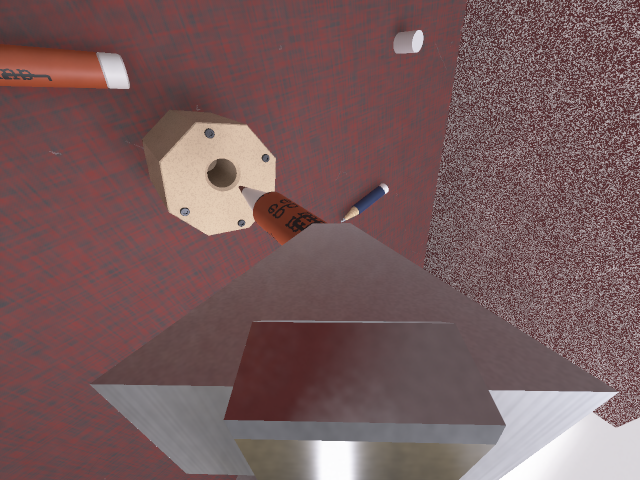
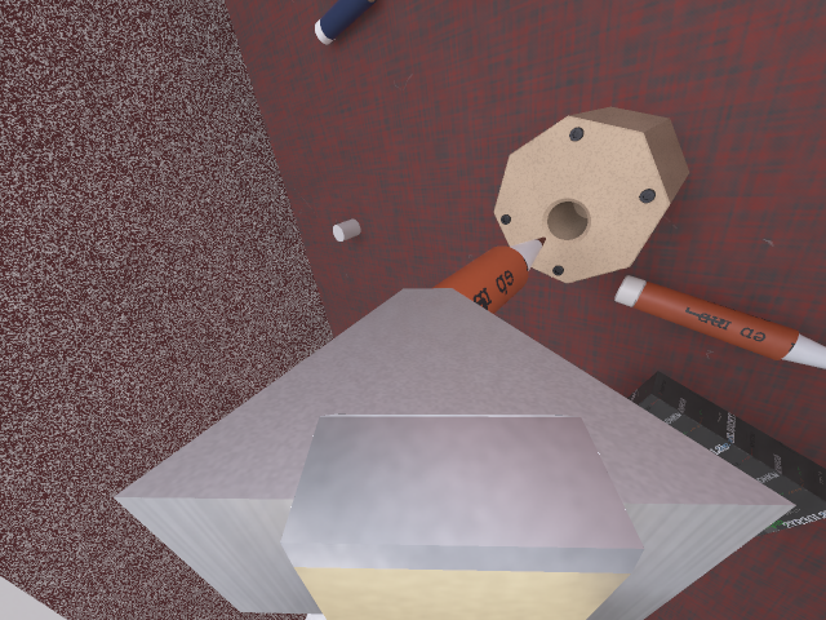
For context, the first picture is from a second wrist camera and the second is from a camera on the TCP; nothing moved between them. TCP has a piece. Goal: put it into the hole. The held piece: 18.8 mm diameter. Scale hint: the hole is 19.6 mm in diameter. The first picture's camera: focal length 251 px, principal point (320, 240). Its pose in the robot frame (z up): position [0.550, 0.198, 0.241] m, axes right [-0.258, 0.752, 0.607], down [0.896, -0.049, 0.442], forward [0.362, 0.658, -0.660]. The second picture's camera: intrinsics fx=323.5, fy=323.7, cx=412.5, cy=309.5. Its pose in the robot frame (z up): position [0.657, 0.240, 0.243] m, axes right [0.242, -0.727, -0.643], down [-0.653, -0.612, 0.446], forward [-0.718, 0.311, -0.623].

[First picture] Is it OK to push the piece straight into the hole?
Yes. It's lined up and straight, so slide it straight in.
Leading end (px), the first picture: (240, 187)
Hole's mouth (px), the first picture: (223, 174)
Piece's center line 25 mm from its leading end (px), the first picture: (259, 201)
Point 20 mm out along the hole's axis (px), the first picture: (235, 182)
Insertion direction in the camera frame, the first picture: [-0.61, -0.44, 0.66]
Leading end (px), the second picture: (543, 239)
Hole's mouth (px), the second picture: (565, 222)
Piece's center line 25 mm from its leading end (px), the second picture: (519, 258)
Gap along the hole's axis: 27.8 mm
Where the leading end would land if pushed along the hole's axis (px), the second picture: (565, 221)
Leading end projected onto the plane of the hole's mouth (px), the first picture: (223, 174)

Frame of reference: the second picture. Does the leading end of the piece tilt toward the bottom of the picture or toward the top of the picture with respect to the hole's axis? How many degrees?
0°
